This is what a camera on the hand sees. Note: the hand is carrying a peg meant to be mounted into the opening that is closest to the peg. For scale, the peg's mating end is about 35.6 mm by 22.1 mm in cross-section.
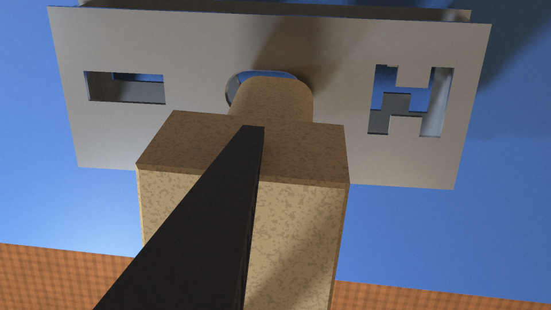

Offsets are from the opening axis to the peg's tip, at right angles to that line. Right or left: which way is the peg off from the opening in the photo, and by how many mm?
Right, 5 mm
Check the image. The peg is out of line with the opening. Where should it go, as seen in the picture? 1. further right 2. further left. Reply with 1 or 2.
2
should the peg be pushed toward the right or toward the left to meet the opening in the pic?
toward the left
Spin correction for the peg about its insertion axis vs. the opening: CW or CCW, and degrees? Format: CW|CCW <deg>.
CCW 2.2
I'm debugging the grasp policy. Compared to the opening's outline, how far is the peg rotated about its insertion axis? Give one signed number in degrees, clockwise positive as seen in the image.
2.2°
